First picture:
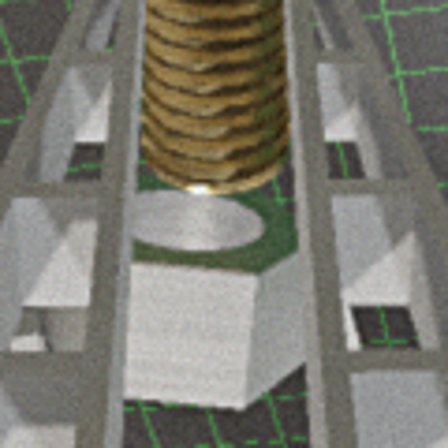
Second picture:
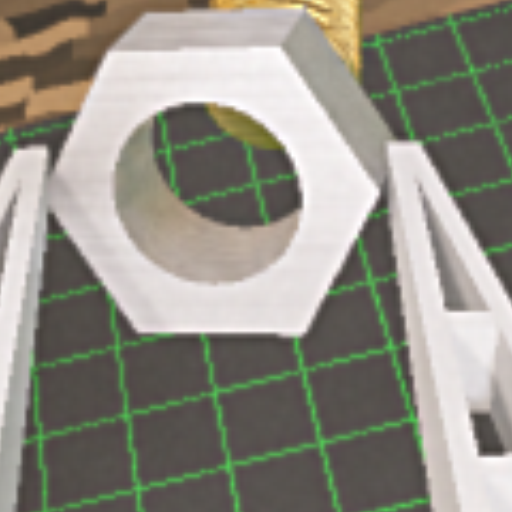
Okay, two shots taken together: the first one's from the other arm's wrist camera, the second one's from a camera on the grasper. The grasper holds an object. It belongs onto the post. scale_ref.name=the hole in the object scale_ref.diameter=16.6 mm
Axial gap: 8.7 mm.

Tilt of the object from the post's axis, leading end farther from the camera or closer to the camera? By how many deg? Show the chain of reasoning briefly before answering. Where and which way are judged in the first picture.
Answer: Leading end at (186, 219)
10 mm back along its center line: (177, 310)
If it were straight, that would be at (186, 294)
The difference has a component of 20.0 px closer to the camera
At about 6.51 px/mm, that's 20.0 / 6.51 = 3.1 mm
Its rear end leans asin(3.1 / 10) = 18° that way, so its leading end points farther from the camera
=> Farther, 18°
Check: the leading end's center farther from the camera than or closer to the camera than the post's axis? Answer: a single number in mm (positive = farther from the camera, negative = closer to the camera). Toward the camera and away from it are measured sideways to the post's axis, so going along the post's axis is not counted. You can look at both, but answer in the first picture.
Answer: 0.0
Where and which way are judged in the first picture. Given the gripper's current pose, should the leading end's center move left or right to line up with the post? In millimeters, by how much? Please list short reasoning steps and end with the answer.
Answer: Leading end at (186, 219), post at (216, 150)
Gap along the axis ≈ 8.7 mm
Pushed straight on, it lands at (185, 150)
Its miss has a component of 30.5 px left
Scale that way ≈ 9.55 px/mm
Offset = 30.5 / 9.55 = 3.2 mm
=> Right, 3.2 mm
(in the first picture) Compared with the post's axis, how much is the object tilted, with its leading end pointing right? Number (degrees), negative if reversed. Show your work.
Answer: Leading end at (186, 219)
10 mm back along its center line: (177, 310)
If it were straight, that would be at (186, 294)
The difference has a component of 9.5 px left
At about 9.26 px/mm, that's 9.5 / 9.26 = 1.0 mm
Its rear end leans asin(1.0 / 10) = 6° that way, so its leading end points right
=> 6
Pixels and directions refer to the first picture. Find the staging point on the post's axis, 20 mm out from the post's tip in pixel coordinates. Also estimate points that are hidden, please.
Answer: (216, 303)
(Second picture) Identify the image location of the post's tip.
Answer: (278, 89)
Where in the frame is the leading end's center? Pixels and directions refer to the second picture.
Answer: (238, 143)
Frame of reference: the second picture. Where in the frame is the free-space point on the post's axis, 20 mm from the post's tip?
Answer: (265, 220)
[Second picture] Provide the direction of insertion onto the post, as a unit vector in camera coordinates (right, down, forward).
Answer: [0.10, -0.54, 0.83]
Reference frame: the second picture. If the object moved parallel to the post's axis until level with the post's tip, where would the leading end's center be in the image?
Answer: (245, 89)
